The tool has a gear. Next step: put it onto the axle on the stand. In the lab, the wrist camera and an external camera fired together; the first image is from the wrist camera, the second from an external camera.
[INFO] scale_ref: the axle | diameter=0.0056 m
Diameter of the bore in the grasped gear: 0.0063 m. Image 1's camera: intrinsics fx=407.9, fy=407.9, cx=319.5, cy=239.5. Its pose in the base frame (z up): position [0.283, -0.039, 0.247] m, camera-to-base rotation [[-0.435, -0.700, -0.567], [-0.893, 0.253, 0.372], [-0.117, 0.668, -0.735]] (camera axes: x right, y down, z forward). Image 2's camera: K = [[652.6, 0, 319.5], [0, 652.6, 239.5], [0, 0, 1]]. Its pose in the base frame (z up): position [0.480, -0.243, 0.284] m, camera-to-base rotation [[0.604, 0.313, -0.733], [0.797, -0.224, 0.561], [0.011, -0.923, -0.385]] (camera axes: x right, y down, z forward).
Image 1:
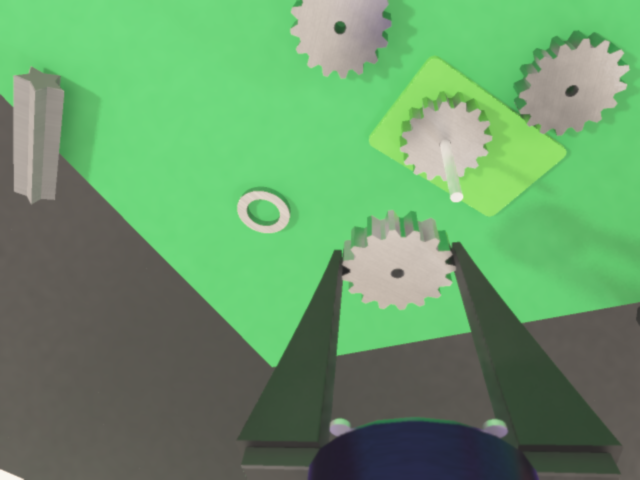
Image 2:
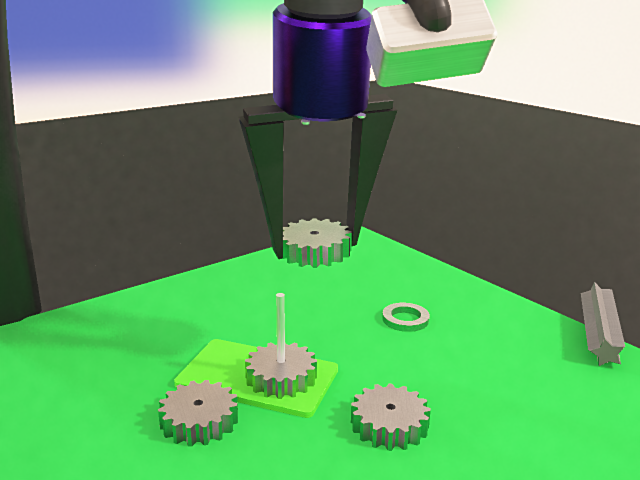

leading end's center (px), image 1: [395, 252]
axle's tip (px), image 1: [456, 197]
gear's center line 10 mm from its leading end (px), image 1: [397, 267]
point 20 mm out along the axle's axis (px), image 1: [462, 224]
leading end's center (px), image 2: [314, 251]
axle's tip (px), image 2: [280, 294]
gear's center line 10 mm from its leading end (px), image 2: [314, 237]
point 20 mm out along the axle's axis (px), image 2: [279, 267]
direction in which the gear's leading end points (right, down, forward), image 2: [0.02, 0.91, 0.42]
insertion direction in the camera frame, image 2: [-0.01, 0.92, 0.38]
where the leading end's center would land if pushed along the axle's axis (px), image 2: [314, 279]
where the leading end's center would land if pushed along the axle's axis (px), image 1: [394, 223]

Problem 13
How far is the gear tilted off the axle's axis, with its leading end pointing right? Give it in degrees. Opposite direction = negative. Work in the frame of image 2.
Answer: 2

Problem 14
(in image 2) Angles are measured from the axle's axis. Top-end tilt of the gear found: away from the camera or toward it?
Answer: The top end is tilted 2° toward the camera.

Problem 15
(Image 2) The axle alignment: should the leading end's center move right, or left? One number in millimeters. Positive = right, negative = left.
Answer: -23

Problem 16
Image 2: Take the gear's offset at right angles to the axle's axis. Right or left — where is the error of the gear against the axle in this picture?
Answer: Right

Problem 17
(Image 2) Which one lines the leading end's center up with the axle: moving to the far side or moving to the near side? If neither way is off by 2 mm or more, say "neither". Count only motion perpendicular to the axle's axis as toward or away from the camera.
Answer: near side

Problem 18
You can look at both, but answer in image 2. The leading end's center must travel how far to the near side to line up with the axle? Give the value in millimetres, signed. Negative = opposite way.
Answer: 23
